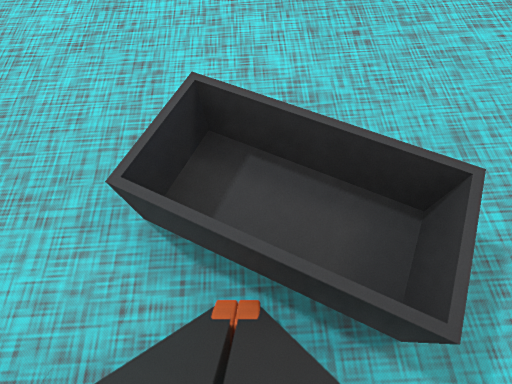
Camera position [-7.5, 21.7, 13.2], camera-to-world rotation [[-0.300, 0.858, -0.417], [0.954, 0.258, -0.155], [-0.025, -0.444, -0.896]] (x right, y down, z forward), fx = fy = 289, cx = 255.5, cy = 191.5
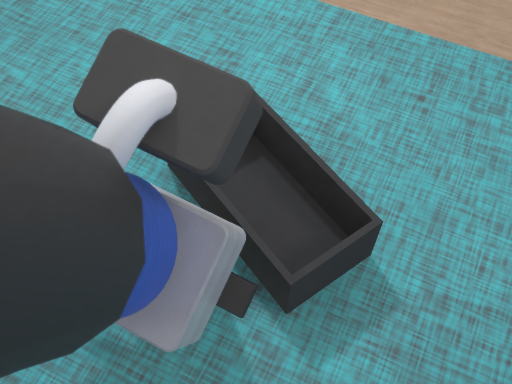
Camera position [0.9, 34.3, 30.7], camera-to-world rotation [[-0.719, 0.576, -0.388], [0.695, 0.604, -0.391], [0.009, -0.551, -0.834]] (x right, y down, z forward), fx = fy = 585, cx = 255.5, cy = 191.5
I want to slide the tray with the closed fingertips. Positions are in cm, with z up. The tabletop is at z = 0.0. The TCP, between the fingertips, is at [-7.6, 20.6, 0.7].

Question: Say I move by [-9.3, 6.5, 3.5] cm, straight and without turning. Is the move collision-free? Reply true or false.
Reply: false
